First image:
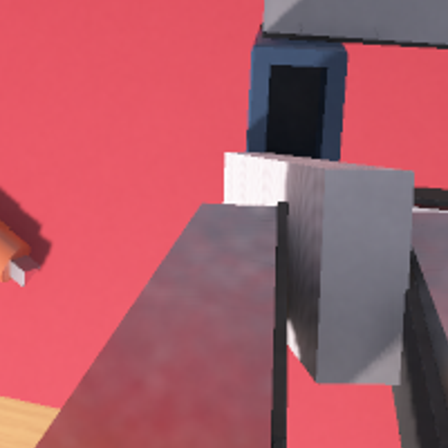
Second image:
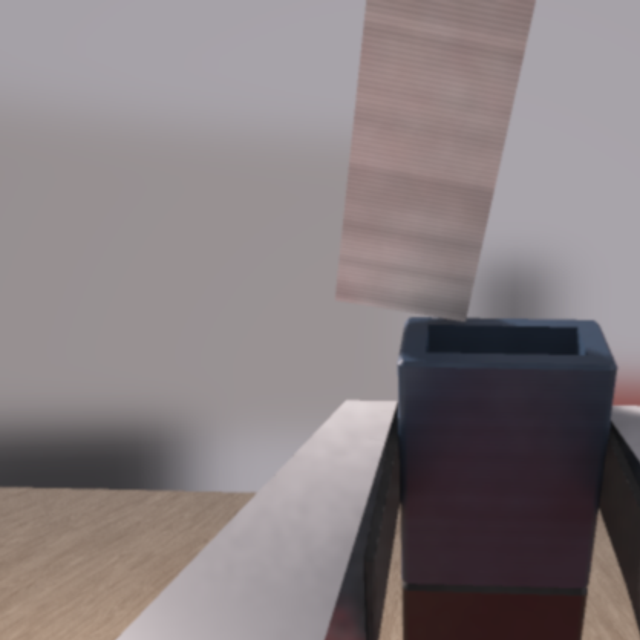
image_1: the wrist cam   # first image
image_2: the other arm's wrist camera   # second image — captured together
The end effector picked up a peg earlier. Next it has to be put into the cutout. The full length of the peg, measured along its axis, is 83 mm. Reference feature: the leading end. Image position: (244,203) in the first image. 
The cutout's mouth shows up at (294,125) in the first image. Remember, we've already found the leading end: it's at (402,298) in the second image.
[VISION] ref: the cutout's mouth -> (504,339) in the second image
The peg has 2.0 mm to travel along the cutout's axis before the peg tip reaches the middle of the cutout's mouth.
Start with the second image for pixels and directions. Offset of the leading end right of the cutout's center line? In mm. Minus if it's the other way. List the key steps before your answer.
Leading end at (402,298), cutout at (504,339)
Gap along the axis ≈ 2.0 mm
Pushed straight in, it lands at (402,316)
Its miss has a component of 102.3 px left
Scale that way ≈ 9.47 px/mm
Offset = 102.3 / 9.47 = 10.8 mm
So: -10.8
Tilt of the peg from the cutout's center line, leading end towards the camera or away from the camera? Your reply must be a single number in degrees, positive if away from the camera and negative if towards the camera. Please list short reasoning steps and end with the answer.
If it were straight, the peg would be seen about 71° from end-on
It's seen about 64° from end-on
Its back end leans 71 - 64 = 7° towards the camera, so its leading end points away from the camera
So: 7
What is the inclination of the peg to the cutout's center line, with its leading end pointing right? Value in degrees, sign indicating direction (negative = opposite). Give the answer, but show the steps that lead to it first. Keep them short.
Leading end at (402,298)
20 mm back along its center line: (433,105)
If it were straight, that would be at (399,97)
The difference has a component of 35.3 px right
At about 10.61 px/mm, that's 35.3 / 10.61 = 3.3 mm
Its back end leans asin(3.3 / 20) = 9° that way, so its leading end points left
So: -9
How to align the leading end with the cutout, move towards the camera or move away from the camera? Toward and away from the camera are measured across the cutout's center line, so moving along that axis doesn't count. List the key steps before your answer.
Leading end at (402,298), cutout at (504,339)
Gap along the axis ≈ 2.0 mm
Pushed straight in, it lands at (402,316)
Its miss has a component of 21.4 px away from the camera
Scale that way ≈ 3.42 px/mm
Offset = 21.4 / 3.42 = 6.3 mm
So: Towards
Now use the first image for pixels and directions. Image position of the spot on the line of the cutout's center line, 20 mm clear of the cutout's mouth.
(295,150)
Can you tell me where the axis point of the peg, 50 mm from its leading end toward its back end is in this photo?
(294,234)
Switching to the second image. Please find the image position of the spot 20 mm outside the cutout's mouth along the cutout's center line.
(515,129)
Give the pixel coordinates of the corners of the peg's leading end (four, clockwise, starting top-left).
(341,276), (465,297), (465,321), (334,300)
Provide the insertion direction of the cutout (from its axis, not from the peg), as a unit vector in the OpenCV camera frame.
[0.00, 0.87, 0.49]
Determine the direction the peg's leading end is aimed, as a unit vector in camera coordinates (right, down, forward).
[-0.16, 0.79, 0.59]
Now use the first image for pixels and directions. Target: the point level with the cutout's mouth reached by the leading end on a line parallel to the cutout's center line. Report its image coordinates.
(244,200)
